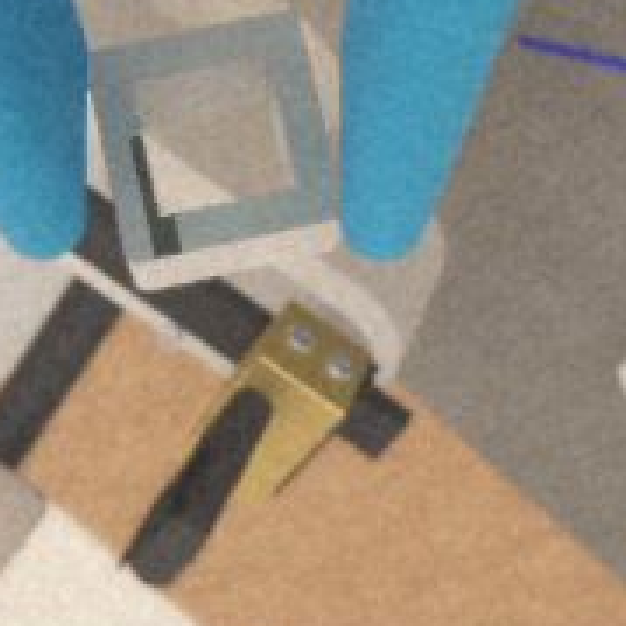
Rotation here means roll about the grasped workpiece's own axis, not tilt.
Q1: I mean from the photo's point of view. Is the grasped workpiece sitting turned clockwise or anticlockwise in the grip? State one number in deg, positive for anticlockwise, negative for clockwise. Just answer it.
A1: +12.8
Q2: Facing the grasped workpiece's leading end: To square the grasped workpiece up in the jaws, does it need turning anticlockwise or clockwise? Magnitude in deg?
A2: anticlockwise, 12.8 degrees
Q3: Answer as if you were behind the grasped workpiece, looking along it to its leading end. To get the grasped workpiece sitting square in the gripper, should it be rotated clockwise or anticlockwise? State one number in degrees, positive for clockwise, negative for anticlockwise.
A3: +12.8
